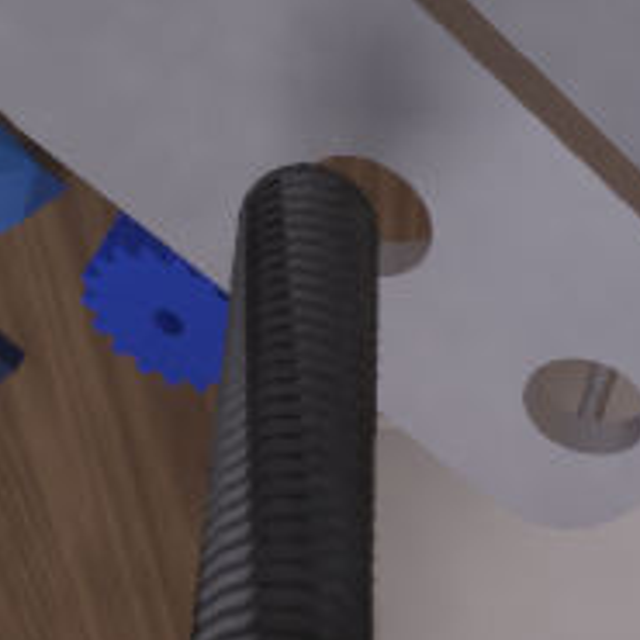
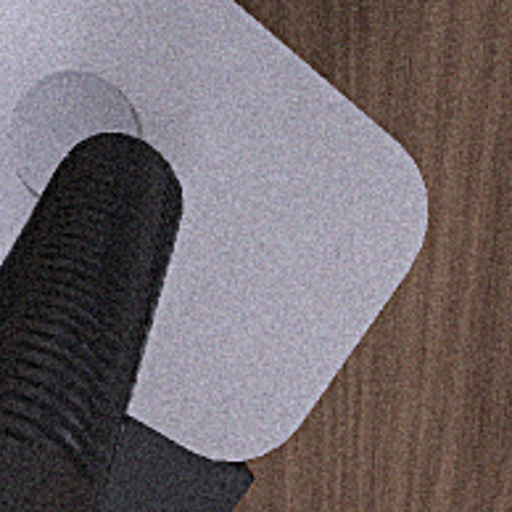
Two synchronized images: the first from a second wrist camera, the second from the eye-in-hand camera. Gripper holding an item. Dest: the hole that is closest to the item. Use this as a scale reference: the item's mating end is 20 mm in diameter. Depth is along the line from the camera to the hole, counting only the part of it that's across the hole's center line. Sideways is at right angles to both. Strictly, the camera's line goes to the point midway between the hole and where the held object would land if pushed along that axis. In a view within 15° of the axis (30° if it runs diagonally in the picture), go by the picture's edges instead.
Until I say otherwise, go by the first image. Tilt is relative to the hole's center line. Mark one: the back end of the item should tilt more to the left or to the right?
left

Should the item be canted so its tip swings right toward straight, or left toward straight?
Right

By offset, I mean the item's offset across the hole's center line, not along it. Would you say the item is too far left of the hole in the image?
Yes

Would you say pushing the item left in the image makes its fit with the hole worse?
Yes

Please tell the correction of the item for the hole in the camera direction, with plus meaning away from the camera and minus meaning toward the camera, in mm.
+4 mm

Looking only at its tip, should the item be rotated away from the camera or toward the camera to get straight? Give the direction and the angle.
Toward the camera, 14°

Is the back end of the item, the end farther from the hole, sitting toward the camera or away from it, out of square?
Toward the camera

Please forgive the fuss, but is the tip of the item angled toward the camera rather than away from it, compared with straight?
No
